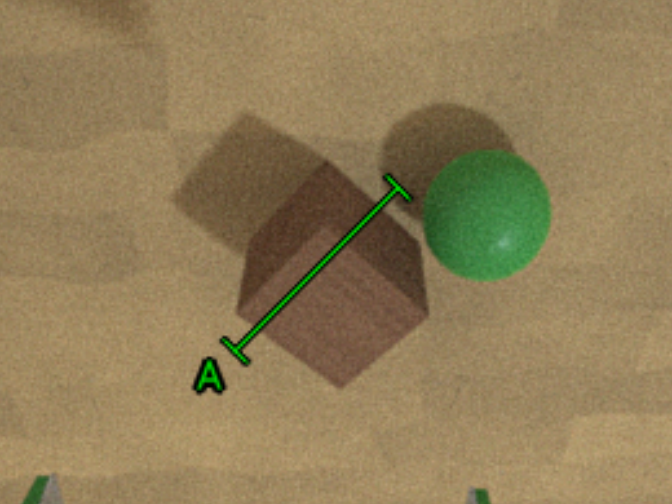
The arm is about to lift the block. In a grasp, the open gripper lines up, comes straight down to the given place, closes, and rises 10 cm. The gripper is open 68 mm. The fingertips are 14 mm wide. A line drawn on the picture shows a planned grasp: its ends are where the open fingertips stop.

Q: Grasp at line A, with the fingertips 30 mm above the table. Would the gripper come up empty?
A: No
